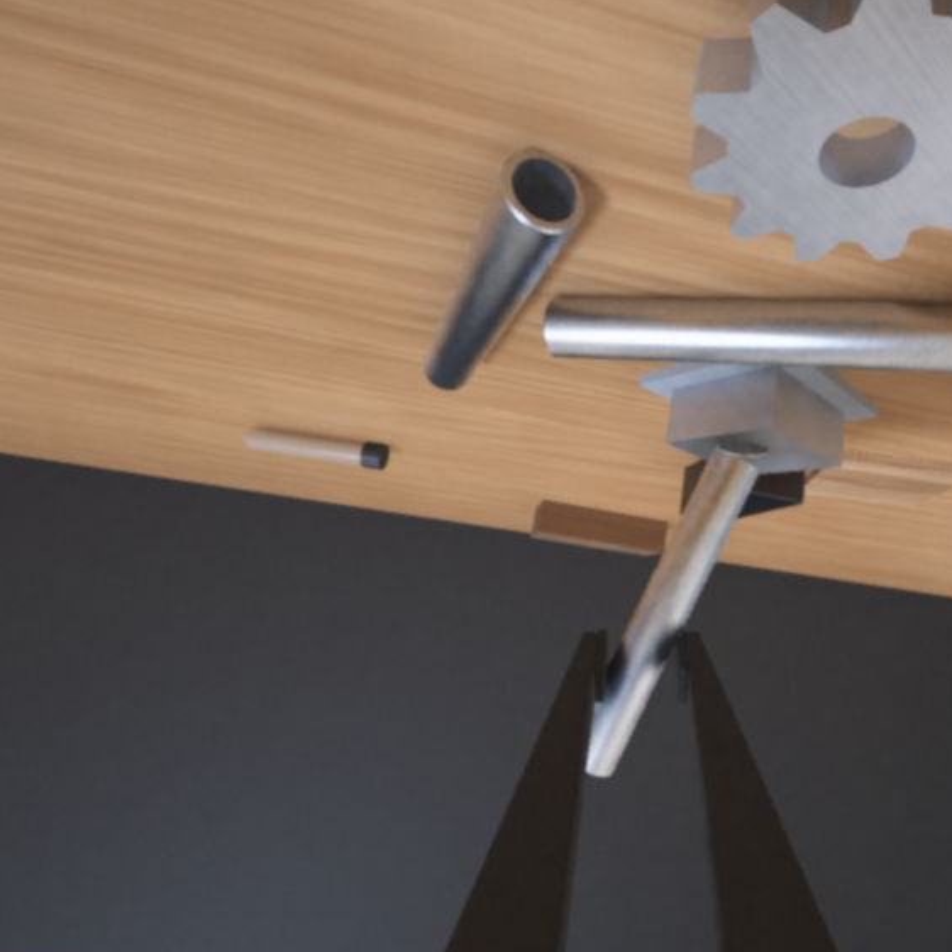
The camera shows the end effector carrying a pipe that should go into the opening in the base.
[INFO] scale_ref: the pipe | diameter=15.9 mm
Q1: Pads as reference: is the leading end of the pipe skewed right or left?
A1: right

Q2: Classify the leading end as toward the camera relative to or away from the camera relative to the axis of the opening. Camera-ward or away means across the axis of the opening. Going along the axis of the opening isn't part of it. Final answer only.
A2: toward

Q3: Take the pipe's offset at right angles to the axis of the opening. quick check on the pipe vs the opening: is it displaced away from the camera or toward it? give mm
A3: toward the camera, 4.3 mm

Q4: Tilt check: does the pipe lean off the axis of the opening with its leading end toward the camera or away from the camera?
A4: toward

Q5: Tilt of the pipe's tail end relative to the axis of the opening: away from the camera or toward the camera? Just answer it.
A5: away

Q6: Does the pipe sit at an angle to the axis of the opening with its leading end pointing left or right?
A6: right

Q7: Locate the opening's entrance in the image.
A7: (742, 449)

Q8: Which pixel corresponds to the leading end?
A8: (736, 460)

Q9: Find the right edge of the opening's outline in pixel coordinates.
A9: (768, 451)

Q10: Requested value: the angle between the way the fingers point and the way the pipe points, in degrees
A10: 73

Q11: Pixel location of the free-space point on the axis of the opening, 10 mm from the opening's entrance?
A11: (740, 479)

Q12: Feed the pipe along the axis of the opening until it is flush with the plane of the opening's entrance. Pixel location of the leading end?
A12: (738, 445)

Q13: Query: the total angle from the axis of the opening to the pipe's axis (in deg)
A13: 21
